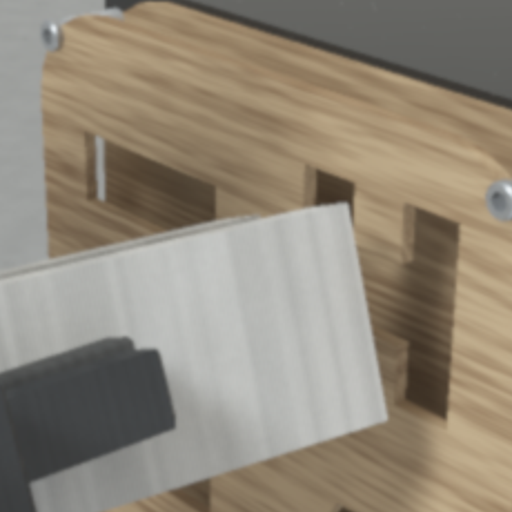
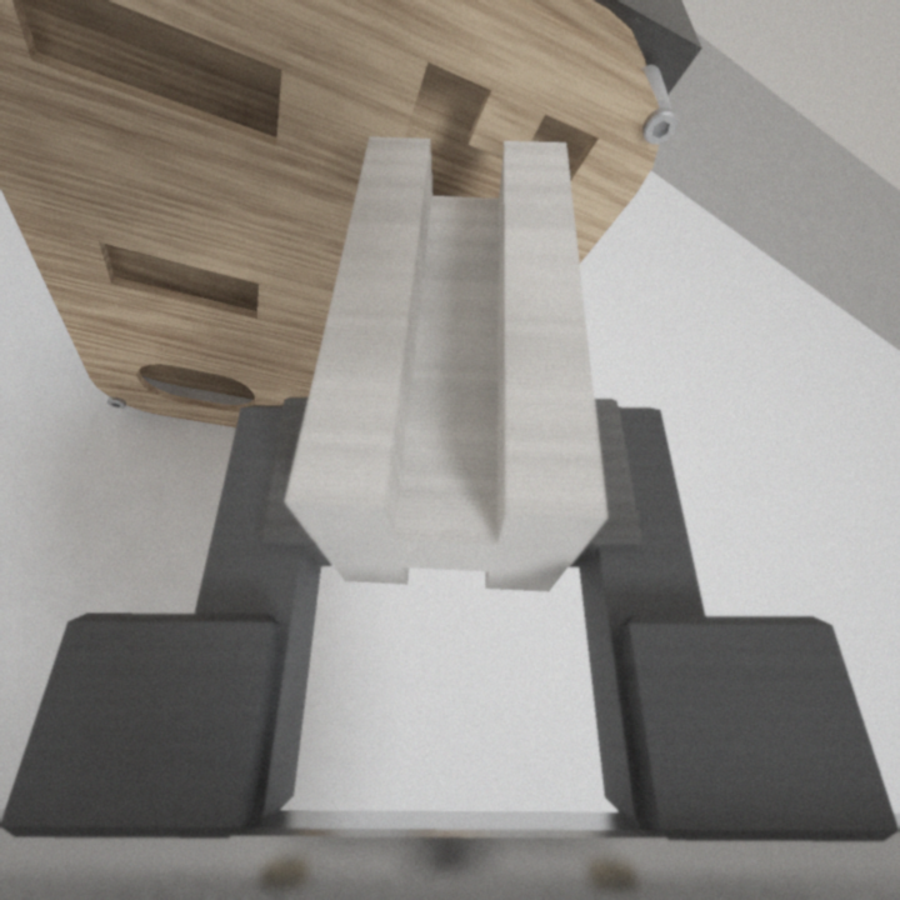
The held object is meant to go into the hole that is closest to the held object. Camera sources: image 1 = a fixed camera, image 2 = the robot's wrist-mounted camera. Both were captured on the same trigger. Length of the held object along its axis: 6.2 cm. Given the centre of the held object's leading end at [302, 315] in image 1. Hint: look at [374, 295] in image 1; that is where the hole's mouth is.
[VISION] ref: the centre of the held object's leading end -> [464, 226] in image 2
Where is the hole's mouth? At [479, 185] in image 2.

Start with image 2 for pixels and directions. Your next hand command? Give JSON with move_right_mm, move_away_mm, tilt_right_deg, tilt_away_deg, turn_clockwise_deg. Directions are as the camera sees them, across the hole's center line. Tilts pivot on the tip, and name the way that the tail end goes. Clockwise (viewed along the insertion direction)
{"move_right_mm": 2.9, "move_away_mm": 0.3, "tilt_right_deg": 3, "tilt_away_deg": 3, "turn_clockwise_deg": 21}
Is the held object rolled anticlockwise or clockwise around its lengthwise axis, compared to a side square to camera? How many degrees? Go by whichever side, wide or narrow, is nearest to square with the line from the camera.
1° anticlockwise
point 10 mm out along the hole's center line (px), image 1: [324, 312]
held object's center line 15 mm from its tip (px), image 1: [218, 338]
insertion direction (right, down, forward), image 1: [0.79, -0.28, 0.54]
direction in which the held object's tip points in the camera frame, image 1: [0.83, -0.24, 0.51]
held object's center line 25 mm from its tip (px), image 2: [458, 329]
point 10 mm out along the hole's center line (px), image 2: [480, 220]
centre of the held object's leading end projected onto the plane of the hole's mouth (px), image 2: [464, 184]
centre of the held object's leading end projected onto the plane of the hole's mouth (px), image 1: [361, 295]
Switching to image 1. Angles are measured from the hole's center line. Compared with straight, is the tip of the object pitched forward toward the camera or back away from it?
The tip is pitched forward toward the camera.
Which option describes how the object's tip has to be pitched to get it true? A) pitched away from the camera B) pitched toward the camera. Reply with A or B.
A
